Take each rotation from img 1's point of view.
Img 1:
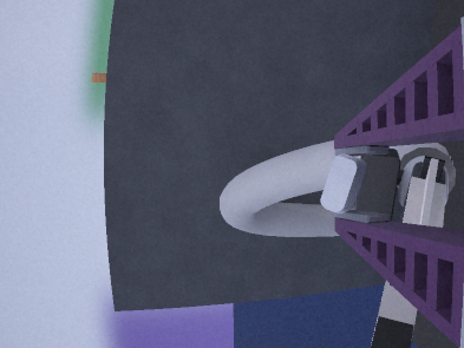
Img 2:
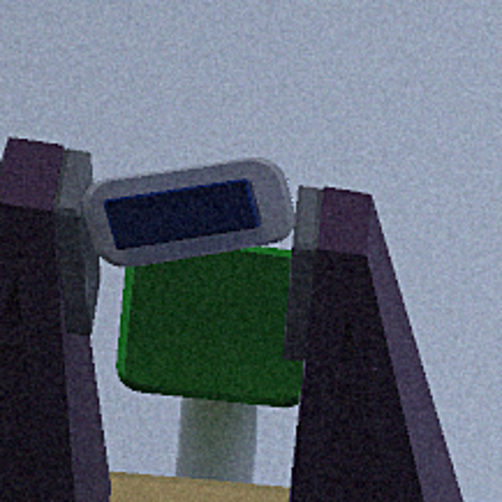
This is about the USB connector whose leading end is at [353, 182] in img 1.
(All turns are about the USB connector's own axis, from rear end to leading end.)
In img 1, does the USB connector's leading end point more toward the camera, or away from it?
away

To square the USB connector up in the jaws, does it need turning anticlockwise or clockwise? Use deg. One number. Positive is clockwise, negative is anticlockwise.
-18.8

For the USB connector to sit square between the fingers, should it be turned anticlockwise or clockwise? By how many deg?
18.8° anticlockwise
